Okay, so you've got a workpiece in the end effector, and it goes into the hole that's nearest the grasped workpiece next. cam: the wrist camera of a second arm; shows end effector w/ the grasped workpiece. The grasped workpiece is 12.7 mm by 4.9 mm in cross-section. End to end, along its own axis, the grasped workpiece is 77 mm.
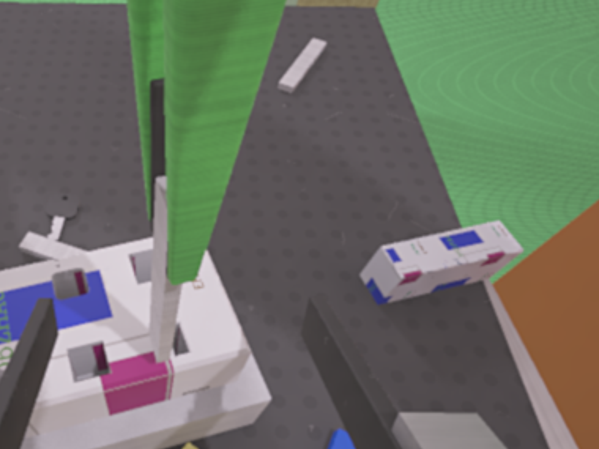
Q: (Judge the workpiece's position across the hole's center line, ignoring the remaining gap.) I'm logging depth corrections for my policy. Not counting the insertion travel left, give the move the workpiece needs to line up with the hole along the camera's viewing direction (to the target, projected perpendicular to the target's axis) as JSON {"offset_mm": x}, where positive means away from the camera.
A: {"offset_mm": 7.9}
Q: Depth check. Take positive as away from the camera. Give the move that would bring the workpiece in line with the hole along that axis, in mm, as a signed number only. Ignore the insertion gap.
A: +7.9
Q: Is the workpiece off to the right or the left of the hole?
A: It's off to the left.
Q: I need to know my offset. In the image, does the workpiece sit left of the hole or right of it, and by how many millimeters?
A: Left of it, 6.7 mm
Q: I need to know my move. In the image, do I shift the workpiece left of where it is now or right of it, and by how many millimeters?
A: Right of it, 6.7 mm
